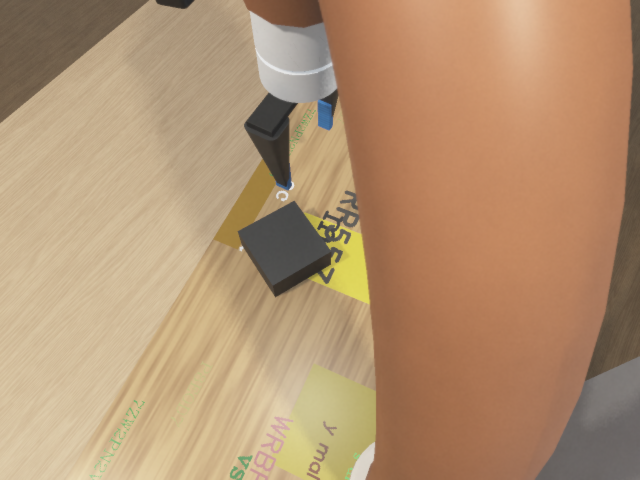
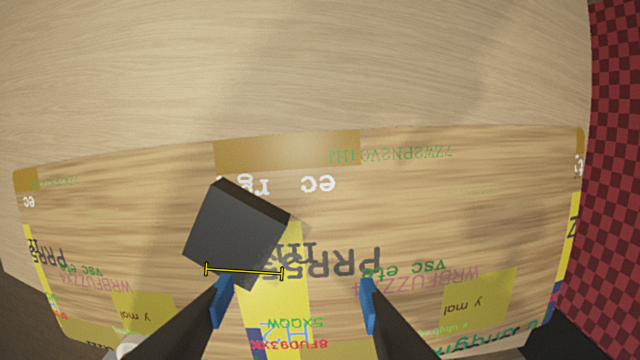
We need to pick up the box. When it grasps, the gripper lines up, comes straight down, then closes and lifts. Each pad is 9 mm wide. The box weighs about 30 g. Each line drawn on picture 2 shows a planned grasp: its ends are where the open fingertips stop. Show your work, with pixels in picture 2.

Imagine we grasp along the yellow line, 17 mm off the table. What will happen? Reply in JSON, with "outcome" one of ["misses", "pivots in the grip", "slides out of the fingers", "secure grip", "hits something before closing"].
Open fingertips: [206, 268] and [281, 273]
Way in: clear.
The fingers overlap it by 13 mm from their tips.
They meet a corner or a slope.
That's too steep for friction to hold.
Answer: {"outcome": "slides out of the fingers"}
